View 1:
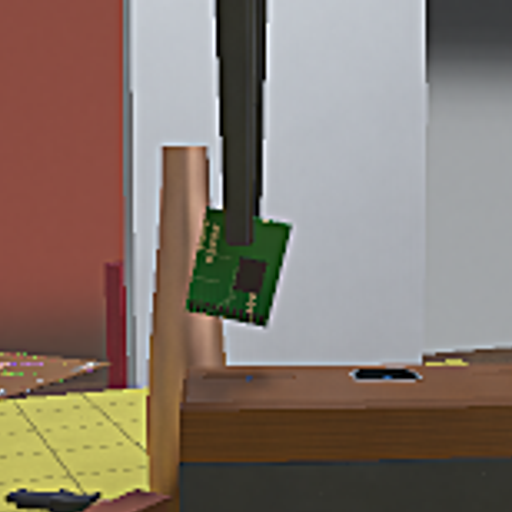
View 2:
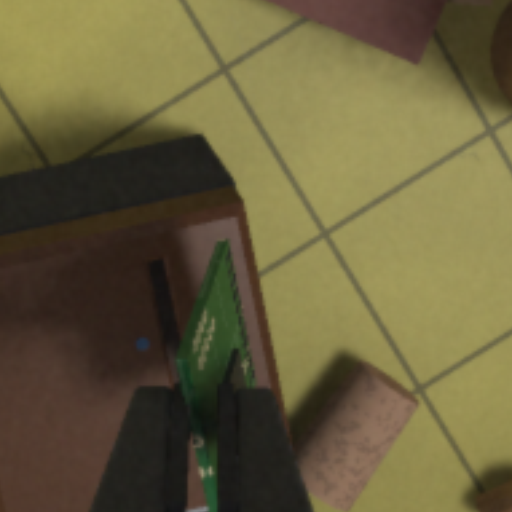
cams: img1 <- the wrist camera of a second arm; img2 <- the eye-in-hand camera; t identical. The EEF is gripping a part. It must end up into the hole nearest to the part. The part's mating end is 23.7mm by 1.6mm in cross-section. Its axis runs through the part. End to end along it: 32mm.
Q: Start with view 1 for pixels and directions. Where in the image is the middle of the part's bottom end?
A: [225, 318]
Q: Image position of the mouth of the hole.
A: [248, 375]
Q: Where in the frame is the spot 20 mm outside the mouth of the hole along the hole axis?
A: [248, 304]
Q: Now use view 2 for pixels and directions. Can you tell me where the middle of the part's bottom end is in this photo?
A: [237, 311]
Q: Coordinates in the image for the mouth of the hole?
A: [171, 336]
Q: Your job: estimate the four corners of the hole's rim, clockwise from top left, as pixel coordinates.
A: [147, 262], [163, 259], [195, 408], [180, 412]
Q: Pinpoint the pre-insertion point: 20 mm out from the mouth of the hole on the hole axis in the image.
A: [183, 377]
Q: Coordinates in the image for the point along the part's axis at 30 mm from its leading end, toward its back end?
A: [201, 433]
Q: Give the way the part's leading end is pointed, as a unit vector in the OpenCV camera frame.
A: [0.17, -0.44, 0.88]
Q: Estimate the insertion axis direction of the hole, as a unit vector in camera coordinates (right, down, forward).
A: [-0.11, -0.19, 0.98]
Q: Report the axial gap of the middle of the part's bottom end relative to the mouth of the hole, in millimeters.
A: 14.7 mm
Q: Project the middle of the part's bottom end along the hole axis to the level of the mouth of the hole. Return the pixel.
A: [225, 286]
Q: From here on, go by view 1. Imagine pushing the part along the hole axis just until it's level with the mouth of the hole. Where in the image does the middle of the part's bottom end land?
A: [226, 369]
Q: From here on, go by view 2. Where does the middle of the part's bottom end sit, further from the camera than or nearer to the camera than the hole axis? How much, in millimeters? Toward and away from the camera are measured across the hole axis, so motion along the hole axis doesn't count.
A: Nearer, 4.6 mm
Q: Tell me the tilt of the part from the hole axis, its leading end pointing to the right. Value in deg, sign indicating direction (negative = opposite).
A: +20
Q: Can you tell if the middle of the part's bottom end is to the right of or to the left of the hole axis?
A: Right
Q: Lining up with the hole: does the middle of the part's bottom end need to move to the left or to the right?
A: Left
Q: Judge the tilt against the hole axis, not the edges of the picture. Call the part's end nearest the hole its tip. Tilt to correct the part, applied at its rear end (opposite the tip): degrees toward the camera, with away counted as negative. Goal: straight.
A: 10°
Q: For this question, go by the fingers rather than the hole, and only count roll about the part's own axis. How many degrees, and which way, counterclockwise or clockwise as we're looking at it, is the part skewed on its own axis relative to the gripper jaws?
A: 11 degrees counterclockwise
